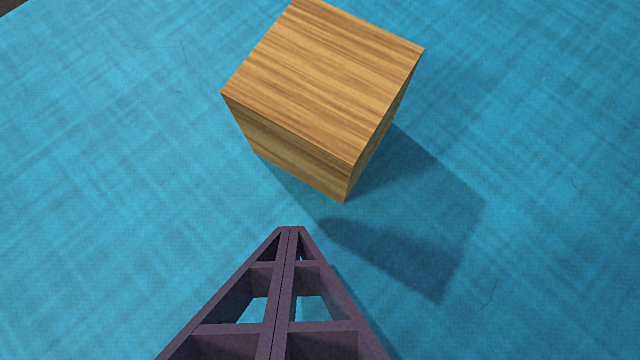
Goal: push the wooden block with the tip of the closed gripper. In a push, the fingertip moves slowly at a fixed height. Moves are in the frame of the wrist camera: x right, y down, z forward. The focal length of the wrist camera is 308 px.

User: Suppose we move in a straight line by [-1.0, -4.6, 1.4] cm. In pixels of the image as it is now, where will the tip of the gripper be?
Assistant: [268, 107]

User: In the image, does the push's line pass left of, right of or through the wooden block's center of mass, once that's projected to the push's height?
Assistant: Left of it

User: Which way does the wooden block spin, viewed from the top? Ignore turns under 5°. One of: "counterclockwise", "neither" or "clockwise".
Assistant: clockwise
